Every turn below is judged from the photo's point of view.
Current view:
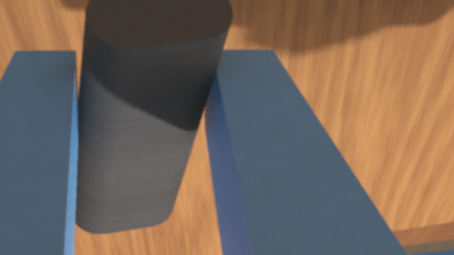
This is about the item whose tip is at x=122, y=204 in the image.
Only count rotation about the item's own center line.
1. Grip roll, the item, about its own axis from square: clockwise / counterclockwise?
counterclockwise
